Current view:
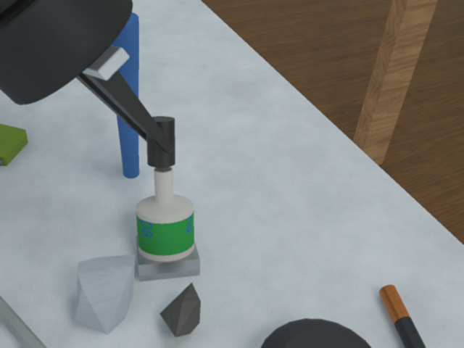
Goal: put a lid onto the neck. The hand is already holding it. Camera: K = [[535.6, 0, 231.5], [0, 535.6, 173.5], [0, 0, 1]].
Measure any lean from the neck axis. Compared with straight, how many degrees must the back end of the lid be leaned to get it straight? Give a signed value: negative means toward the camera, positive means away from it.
-4.3°
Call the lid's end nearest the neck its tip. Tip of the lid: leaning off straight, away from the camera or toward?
Toward
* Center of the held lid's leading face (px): (161,163)
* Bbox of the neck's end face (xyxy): [153, 165, 172, 172]
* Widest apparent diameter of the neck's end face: 19 px
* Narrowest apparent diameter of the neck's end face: 7 px
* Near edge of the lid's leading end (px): (161,167)
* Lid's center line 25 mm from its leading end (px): (160,121)
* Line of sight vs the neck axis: 69.0°
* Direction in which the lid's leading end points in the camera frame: [-0.02, 0.96, 0.30]
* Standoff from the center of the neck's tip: 4 mm
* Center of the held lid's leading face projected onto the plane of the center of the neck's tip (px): (161,169)
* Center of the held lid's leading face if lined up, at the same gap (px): (162,163)
